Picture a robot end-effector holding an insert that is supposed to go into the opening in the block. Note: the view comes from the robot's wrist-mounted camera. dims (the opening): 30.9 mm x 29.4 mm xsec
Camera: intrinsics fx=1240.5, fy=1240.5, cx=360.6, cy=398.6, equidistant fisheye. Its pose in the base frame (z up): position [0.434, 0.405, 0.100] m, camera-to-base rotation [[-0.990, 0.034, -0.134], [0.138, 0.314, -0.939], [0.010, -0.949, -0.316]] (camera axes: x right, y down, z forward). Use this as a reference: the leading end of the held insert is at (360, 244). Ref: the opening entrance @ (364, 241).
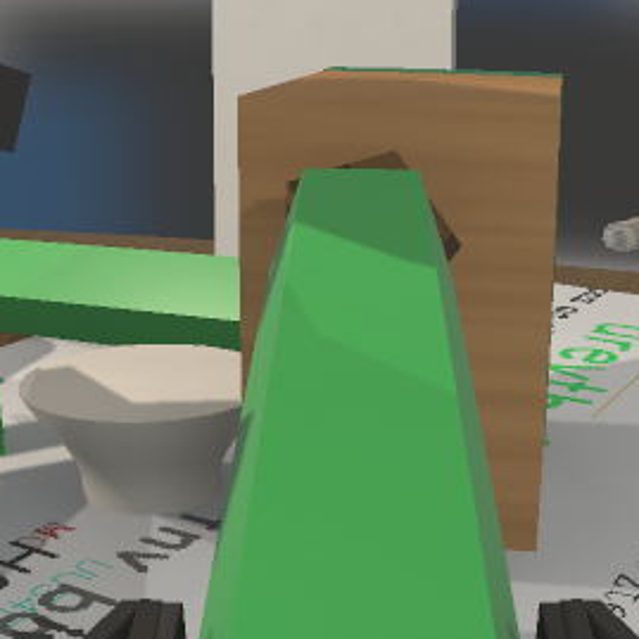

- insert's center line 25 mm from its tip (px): (360, 299)
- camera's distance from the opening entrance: 20.5 cm
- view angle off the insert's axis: 18°
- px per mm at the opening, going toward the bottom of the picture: 5.9
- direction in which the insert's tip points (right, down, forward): [0.00, -0.43, 0.90]
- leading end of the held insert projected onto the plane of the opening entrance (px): (364, 239)
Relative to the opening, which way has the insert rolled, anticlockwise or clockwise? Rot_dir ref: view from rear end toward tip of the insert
clockwise
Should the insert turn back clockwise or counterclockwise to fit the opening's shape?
counterclockwise
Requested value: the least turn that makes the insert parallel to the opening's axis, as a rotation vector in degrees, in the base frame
[7, -2, -9]
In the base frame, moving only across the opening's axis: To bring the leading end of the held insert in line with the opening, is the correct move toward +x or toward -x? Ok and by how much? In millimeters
0.0 mm
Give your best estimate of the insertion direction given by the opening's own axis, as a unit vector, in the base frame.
[-0.30, -0.96, 0.00]
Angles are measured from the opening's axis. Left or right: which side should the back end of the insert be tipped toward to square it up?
Left
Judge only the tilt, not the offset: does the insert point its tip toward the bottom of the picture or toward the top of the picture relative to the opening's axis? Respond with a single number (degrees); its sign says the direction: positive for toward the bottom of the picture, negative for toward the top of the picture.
-7
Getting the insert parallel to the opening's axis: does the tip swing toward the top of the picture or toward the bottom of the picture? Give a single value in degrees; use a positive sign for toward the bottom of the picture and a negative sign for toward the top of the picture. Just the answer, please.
7
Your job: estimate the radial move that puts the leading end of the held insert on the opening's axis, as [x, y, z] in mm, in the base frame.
[0.0, 0.0, -0.3]
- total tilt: 12°
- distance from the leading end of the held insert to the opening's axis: 0.3 mm
